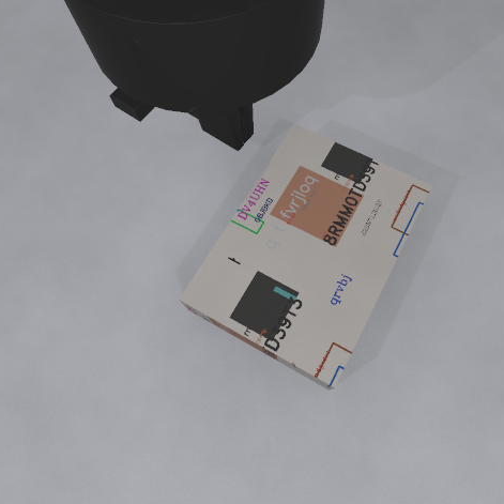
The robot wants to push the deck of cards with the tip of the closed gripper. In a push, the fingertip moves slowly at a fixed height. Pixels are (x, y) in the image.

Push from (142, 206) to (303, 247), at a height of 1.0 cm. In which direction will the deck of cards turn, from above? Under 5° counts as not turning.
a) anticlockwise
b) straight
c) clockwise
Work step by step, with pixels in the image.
In the image, it goes mostly right.
The center of mass is at (310, 248).
The push's line passes through the center of mass.
Pushing right, through the center of mass, slides it with almost no turn.
Answer: b
